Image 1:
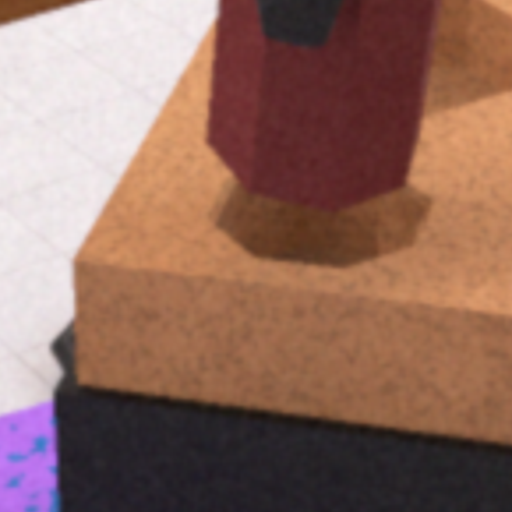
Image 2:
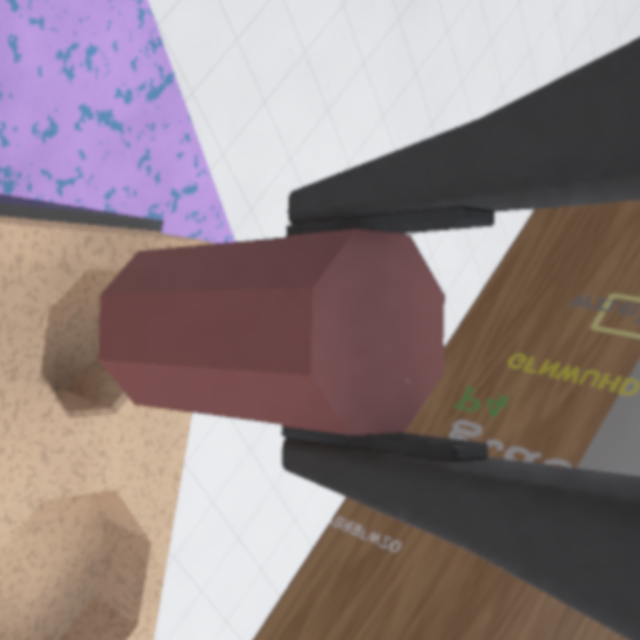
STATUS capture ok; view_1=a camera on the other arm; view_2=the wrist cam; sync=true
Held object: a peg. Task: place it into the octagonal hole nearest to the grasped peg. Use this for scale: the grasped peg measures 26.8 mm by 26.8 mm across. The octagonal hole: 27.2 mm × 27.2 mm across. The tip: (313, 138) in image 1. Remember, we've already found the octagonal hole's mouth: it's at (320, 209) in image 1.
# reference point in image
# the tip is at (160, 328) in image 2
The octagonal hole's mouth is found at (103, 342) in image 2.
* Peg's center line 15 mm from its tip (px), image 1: (324, 49)
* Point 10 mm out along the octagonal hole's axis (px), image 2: (140, 354)
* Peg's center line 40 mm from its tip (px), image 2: (346, 332)
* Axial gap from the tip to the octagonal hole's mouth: 14 mm
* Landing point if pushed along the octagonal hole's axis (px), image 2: (107, 313)
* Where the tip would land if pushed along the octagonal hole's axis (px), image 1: (313, 230)
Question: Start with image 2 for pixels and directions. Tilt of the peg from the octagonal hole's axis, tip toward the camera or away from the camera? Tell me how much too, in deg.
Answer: Away, 10 deg
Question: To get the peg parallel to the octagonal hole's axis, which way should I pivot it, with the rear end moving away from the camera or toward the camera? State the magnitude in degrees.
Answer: Away, 10 deg
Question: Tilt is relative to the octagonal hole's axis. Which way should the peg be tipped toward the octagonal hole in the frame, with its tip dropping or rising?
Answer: rising
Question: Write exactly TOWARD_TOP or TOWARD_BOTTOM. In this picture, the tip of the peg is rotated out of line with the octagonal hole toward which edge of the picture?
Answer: TOWARD_BOTTOM
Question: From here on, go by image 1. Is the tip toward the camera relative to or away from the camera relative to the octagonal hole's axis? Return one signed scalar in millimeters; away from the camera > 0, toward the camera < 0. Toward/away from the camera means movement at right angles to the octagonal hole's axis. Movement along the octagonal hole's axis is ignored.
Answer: -6
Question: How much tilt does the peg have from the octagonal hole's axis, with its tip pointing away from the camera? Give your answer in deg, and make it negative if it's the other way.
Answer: 13
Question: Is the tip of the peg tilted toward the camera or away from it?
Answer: away
